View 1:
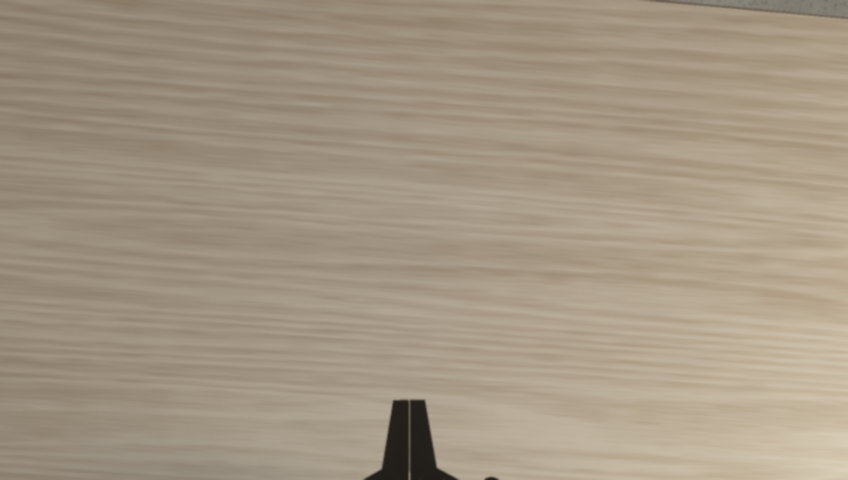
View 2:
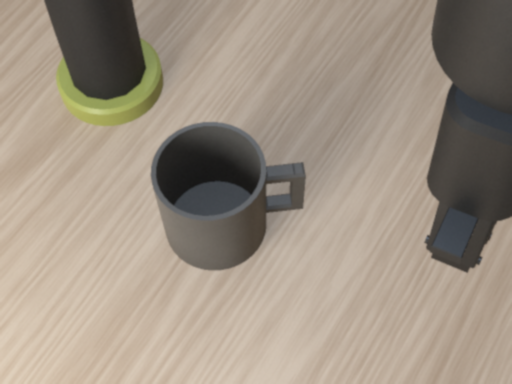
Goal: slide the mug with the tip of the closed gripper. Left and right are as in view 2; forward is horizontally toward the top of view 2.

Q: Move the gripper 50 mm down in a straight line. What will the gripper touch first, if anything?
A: Nothing
